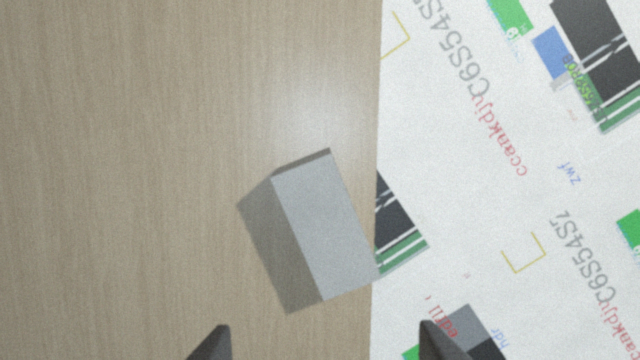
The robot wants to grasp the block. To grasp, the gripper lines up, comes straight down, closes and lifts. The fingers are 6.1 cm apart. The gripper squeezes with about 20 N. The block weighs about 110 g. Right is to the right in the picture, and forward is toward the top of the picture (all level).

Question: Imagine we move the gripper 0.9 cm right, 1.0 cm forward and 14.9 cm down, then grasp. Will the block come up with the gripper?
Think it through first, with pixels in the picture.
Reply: Open fingertips: (290, 203) and (381, 201)
Their height above the table: 0.8 cm
Way in: a finger hits the block at (287, 217).
Answer: No

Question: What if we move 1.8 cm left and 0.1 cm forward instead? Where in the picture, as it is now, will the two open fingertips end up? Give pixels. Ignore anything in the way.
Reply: (175, 341) and (362, 337)

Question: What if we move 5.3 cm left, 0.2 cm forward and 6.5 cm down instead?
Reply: (146, 263) and (274, 260)

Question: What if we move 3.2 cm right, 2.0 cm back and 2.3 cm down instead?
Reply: (328, 355) and (485, 352)
